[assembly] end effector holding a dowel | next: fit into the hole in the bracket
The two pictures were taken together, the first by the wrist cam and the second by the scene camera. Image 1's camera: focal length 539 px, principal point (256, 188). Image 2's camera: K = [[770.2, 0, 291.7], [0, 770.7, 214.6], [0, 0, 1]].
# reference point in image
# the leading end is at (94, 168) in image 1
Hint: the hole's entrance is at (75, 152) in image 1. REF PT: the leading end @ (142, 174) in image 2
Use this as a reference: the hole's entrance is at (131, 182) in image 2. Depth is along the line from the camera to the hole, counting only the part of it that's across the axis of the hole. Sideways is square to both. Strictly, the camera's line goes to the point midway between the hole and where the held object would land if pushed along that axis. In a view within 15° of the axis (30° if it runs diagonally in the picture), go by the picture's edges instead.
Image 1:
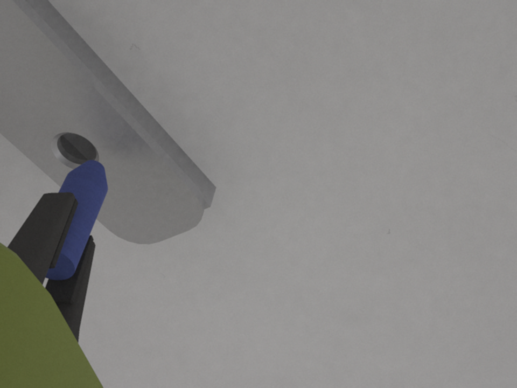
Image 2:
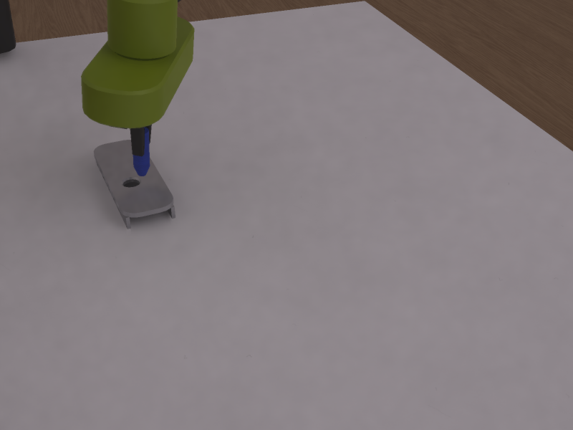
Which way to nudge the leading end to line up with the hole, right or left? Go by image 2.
Left

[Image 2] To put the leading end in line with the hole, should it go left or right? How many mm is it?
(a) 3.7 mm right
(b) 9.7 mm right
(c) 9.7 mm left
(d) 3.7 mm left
c

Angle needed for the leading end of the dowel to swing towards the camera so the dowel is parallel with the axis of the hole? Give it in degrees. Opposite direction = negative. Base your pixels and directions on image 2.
1

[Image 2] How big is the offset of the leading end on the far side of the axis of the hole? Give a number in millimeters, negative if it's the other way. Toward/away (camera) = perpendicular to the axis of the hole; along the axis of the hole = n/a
-3.2

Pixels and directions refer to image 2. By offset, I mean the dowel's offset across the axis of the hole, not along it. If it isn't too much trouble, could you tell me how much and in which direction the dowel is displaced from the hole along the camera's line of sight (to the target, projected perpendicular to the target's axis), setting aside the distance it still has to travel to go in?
3.2 mm toward the camera

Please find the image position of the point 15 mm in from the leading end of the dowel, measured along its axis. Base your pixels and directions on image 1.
(80, 199)

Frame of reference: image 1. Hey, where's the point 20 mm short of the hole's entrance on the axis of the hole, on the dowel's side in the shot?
(50, 191)

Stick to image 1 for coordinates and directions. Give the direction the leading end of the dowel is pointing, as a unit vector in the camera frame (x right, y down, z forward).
[0.07, -0.67, 0.74]

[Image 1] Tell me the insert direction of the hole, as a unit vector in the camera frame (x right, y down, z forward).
[0.14, -0.68, 0.72]

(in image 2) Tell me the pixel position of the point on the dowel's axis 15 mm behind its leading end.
(141, 158)

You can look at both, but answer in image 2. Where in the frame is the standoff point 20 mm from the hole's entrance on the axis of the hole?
(128, 161)

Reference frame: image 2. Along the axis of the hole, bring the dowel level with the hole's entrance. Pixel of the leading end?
(143, 182)

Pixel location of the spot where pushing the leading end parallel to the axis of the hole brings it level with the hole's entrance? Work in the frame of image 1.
(103, 152)

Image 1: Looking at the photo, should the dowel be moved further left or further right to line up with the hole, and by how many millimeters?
Further left, 8.0 mm

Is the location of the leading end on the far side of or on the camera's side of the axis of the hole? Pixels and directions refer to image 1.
Camera's side

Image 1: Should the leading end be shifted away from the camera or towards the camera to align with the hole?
Away
